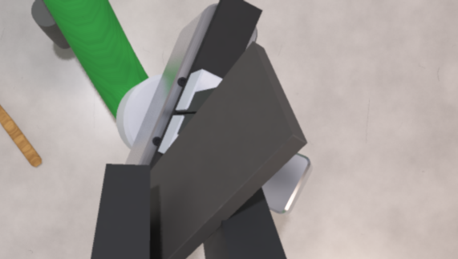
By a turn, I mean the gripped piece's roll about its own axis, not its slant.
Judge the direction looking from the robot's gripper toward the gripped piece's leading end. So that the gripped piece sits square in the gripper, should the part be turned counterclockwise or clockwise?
Counterclockwise
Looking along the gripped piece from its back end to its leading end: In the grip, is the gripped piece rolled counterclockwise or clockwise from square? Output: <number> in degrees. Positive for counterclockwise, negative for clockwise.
-29.3
